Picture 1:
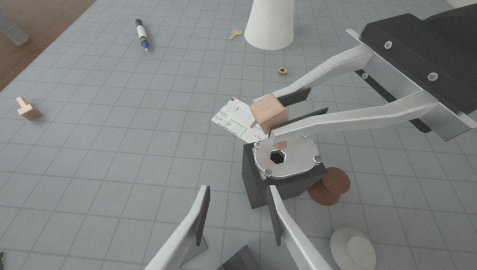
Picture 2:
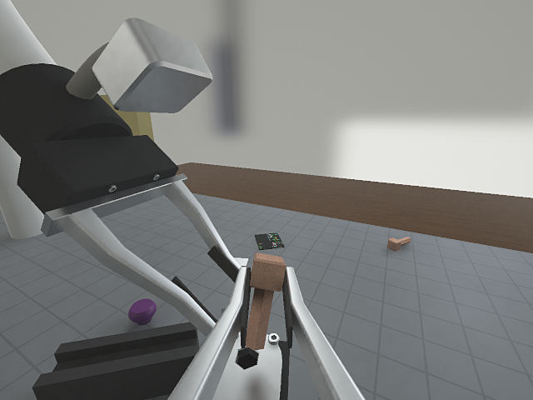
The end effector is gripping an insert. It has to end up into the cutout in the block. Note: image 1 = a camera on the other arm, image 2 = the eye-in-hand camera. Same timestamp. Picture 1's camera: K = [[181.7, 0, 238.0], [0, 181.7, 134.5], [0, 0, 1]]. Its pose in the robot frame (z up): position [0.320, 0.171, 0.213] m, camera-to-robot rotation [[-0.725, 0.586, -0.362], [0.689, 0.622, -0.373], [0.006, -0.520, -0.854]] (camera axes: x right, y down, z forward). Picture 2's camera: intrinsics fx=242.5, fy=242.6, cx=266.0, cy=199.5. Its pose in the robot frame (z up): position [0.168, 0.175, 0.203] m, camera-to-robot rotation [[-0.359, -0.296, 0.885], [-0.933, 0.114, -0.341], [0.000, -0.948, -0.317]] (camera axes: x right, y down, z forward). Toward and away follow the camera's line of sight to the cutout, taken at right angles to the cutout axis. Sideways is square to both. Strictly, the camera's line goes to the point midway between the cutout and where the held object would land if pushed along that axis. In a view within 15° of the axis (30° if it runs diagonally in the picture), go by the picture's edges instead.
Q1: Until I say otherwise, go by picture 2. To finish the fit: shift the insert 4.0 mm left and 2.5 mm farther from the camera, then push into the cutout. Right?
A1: Not yet. Tilt the insert's upper end 12° left and 19° closer to the camera, pivoting on its tip. Turn it 7° clockwise, as seen from its upper end. Then make that move, and slide it straight in.
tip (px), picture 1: (280, 144)
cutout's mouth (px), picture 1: (277, 156)
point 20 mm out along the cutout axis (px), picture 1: (283, 144)
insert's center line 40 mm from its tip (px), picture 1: (266, 109)
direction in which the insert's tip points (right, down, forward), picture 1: [0.37, 0.51, 0.78]
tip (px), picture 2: (254, 344)
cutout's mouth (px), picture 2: (246, 357)
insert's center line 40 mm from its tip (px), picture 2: (268, 263)
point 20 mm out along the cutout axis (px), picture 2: (245, 326)
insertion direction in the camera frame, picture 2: [0.00, 0.95, 0.32]
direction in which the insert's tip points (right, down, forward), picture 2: [-0.17, 0.98, -0.02]
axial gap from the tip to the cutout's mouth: 11.3 mm
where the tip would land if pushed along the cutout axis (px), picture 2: (254, 360)
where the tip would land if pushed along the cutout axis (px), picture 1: (277, 151)
